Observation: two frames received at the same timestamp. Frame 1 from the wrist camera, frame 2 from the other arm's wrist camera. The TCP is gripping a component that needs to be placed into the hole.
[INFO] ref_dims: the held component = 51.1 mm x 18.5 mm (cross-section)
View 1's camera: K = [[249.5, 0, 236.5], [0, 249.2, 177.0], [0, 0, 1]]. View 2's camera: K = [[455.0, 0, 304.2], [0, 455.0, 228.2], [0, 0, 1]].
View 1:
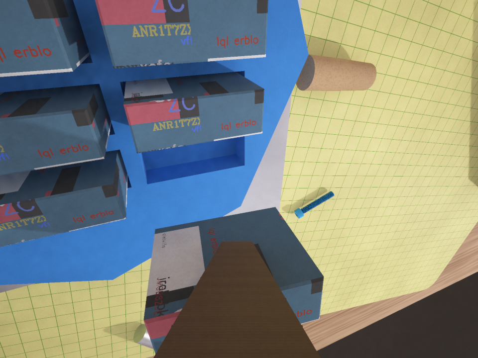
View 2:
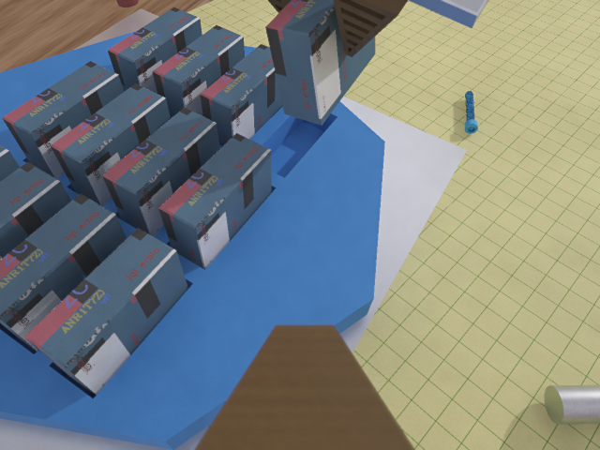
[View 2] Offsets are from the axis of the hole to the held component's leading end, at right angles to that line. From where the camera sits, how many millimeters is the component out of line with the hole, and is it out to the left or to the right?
15.3 mm, to the right
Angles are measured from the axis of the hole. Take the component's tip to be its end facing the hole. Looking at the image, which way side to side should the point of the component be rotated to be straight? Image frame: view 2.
Left
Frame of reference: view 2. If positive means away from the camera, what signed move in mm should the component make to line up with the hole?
+7.5 mm
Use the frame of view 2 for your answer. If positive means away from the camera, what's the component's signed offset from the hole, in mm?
-7.5 mm
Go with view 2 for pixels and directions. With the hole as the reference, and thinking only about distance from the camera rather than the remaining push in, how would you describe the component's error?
Closer to the camera than the target
